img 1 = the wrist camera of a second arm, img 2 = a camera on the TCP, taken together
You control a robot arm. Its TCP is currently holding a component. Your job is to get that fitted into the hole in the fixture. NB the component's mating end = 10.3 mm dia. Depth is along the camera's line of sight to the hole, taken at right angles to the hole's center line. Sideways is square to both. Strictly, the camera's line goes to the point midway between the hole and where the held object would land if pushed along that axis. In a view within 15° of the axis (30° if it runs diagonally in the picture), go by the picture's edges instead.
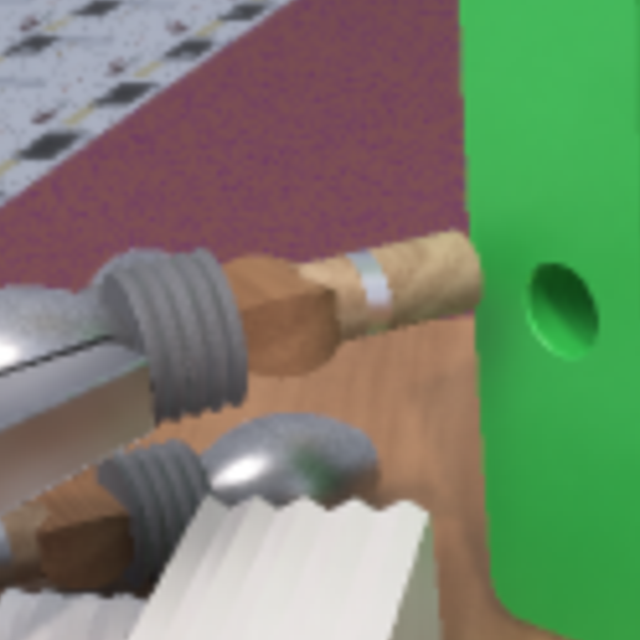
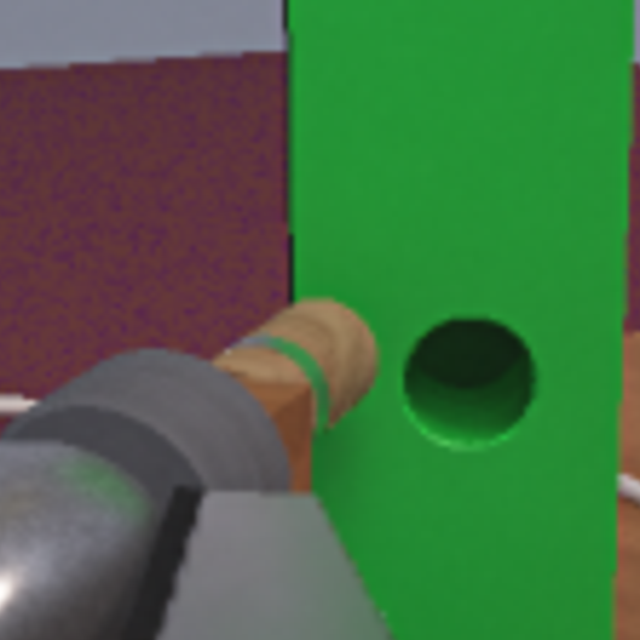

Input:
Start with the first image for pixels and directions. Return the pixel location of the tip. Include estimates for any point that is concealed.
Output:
(464, 270)
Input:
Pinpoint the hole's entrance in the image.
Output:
(560, 310)
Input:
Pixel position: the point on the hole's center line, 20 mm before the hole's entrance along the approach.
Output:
(445, 357)
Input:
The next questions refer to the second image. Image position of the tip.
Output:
(324, 354)
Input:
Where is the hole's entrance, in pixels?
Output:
(469, 383)
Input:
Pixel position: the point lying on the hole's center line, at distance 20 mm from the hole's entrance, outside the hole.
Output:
(473, 448)
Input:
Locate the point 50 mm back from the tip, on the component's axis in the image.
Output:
(70, 551)
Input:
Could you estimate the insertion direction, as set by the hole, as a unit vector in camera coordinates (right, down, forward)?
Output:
[-0.01, -0.32, 0.95]
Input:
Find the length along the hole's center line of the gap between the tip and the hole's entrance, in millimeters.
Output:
3.9 mm
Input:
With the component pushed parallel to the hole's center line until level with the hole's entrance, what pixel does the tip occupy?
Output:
(326, 343)
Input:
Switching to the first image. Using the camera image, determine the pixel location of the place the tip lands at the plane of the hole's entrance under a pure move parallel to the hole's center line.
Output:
(486, 262)
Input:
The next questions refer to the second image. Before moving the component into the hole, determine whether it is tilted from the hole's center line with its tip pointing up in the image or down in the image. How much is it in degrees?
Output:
up, 1.5 degrees
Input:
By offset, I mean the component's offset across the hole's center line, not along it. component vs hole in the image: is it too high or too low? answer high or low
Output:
high
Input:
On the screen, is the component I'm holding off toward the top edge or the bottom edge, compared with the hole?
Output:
top
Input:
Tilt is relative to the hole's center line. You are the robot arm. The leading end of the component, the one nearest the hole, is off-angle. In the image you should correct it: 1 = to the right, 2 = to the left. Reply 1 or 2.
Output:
2
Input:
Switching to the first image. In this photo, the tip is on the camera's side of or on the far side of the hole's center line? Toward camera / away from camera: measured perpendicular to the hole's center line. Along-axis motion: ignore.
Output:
far side
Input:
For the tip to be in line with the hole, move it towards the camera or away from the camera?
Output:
towards
